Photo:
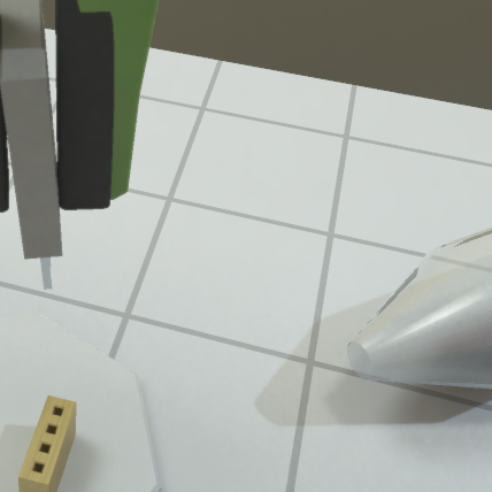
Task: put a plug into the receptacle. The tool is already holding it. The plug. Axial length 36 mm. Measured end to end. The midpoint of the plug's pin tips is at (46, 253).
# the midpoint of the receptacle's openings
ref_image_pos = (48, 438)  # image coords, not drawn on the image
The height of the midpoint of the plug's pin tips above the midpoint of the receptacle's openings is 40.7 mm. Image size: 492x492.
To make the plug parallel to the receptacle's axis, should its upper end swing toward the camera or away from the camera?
away
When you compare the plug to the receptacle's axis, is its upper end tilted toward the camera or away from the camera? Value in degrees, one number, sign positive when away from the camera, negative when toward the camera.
-5
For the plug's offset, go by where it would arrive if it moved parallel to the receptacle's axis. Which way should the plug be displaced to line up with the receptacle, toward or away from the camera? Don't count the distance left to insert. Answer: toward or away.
toward
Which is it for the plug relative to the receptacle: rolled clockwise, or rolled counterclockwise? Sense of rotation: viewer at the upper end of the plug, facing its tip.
counterclockwise
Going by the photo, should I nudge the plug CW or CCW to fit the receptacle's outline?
Nudge it 19° CW.
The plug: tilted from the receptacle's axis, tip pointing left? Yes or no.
no
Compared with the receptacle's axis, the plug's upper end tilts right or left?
left
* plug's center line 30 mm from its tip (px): (26, 73)
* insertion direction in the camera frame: [-0.01, 0.76, 0.64]
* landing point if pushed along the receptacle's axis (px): (49, 433)
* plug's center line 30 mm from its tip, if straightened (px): (42, 59)
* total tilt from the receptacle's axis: 6°
